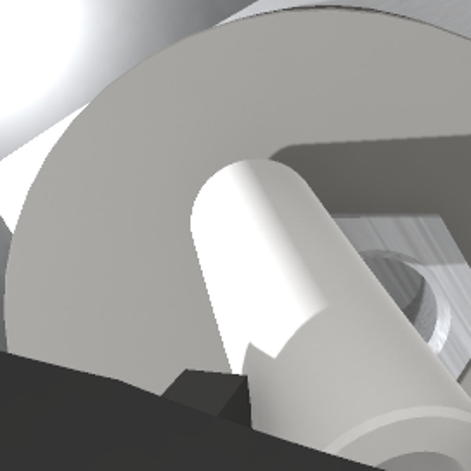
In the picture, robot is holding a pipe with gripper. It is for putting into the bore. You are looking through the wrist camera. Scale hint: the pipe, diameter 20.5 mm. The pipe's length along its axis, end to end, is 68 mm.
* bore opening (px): [377, 319]
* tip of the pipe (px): [254, 221]
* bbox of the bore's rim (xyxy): [316, 261, 438, 374]
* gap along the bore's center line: 3.0 mm
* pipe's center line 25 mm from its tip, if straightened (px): [238, 275]
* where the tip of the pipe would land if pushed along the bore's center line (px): [256, 215]
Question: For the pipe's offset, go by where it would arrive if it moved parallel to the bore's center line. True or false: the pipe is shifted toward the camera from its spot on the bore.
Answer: True
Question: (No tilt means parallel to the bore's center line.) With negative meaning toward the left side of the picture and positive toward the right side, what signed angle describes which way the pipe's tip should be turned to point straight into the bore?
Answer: +15°
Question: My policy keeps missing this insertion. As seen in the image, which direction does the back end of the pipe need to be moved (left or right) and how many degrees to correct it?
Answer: Left, 15 degrees
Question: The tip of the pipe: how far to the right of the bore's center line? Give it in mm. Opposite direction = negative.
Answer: -20.6
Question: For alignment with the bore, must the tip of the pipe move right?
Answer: yes
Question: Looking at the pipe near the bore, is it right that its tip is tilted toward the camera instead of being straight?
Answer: Yes
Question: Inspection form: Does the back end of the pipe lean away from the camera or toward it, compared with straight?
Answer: The back end leans 5° away from the camera.
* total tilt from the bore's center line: 16°
